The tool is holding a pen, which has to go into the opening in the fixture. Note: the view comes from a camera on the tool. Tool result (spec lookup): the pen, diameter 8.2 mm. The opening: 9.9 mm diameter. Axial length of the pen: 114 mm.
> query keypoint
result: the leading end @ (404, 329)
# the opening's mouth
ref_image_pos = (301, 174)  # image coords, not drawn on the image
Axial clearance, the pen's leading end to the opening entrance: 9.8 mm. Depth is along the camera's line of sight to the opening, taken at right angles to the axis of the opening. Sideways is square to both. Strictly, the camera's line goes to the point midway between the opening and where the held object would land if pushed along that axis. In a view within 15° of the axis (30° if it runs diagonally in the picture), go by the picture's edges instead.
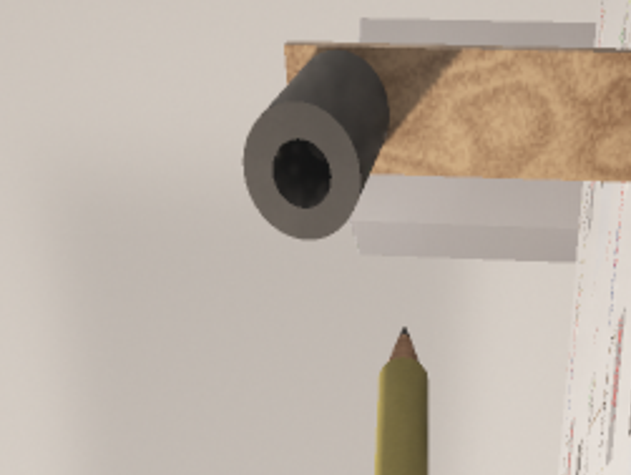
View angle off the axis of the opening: 19°
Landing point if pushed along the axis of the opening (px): (410, 306)
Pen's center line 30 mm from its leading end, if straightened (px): (384, 411)
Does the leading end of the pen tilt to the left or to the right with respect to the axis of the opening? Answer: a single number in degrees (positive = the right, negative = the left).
-9
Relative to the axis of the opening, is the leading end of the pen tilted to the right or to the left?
Left
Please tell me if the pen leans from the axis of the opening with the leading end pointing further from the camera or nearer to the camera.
Nearer
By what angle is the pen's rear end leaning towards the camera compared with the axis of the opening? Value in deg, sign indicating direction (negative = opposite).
-6
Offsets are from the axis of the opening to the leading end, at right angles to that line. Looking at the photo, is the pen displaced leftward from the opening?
No
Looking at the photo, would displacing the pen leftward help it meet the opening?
Yes
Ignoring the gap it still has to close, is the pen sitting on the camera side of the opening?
No
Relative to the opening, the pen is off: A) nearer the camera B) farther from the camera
B
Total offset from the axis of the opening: 2.72 cm
